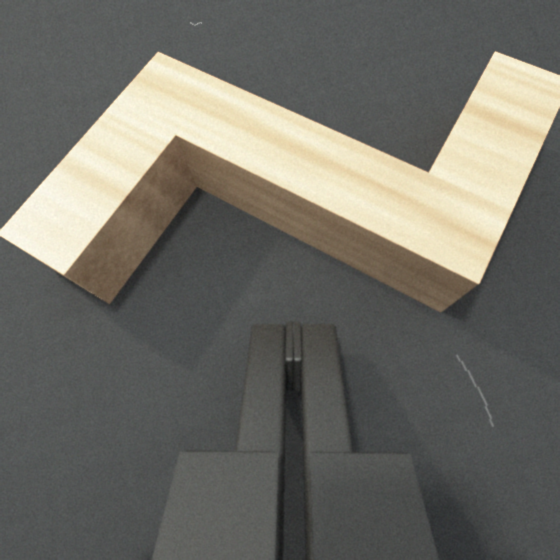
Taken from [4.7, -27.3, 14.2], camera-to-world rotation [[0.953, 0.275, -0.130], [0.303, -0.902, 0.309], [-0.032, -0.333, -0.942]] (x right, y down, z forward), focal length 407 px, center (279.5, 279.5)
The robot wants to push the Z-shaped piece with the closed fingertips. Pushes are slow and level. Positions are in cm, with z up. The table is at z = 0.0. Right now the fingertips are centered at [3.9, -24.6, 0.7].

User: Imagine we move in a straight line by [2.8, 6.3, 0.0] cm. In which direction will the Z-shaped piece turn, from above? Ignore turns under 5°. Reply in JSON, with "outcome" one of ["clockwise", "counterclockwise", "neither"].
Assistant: {"outcome": "counterclockwise"}

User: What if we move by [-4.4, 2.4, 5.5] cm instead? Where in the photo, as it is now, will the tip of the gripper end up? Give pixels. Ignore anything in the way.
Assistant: [147, 141]
